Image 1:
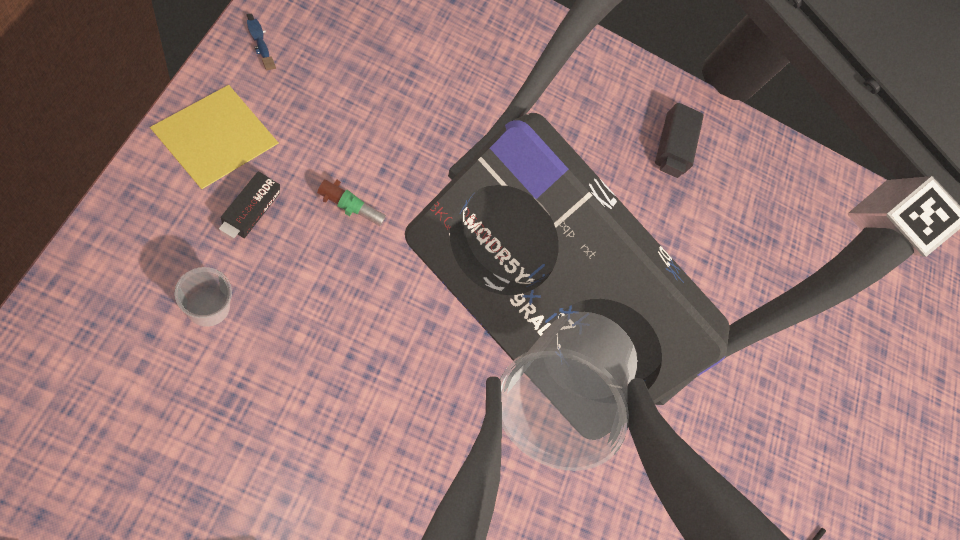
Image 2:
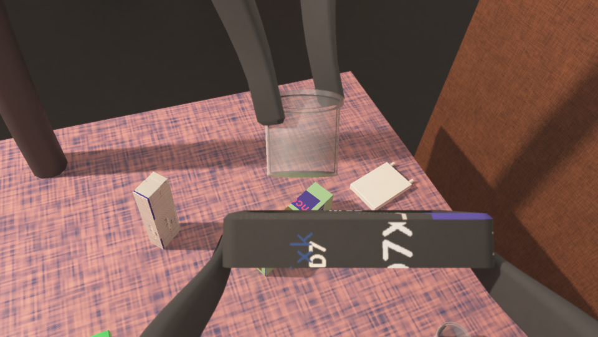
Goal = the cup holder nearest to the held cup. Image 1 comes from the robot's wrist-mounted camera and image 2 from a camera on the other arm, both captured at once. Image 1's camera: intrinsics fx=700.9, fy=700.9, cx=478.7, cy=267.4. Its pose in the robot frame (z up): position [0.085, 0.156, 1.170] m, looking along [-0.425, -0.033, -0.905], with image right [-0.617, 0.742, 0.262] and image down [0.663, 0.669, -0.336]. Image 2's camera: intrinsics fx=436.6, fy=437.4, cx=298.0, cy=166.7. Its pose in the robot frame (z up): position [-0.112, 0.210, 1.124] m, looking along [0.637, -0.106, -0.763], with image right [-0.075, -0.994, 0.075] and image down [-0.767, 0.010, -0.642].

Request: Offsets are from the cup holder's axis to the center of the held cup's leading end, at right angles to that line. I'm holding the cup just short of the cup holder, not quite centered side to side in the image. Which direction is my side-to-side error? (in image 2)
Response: Rightward.
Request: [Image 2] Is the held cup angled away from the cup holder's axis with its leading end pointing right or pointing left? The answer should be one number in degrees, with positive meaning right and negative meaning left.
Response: 0.1
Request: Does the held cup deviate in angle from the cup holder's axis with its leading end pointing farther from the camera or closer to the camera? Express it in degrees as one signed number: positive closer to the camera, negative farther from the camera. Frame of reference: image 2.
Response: 0.8
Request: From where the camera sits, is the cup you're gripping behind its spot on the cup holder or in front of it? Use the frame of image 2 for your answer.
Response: In front
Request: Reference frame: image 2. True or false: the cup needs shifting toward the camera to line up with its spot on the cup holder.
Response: False
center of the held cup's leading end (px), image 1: [587, 356]
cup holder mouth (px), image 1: [603, 352]
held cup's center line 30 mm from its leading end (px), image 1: [560, 410]
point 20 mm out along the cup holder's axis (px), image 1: [588, 383]
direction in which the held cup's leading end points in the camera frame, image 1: [0.37, -0.34, 0.87]
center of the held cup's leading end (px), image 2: [302, 175]
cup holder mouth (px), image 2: [290, 211]
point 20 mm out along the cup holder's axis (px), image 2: [290, 162]
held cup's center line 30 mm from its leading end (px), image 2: [302, 102]
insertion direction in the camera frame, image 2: [0.00, 1.00, -0.07]
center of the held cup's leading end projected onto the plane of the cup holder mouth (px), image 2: [302, 211]
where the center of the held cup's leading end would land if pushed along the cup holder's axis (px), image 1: [598, 336]
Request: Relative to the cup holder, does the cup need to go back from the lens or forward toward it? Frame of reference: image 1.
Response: Back from the lens, 4.3 mm.
